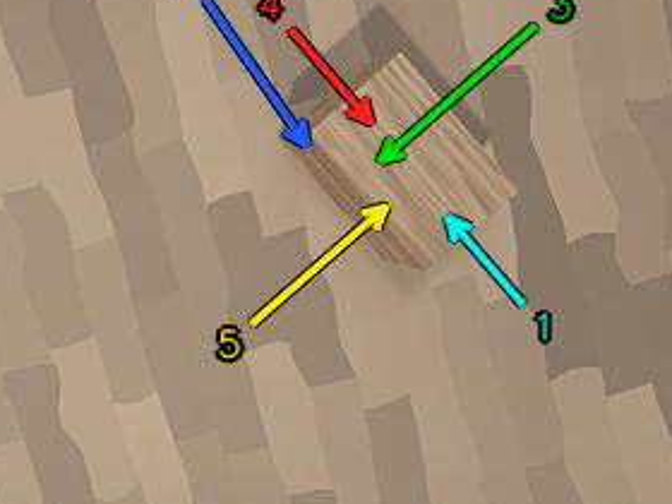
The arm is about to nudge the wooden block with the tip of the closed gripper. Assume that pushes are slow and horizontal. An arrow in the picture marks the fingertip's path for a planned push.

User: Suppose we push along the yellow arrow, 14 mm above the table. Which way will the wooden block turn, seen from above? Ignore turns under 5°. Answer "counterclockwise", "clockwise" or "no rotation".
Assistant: counterclockwise
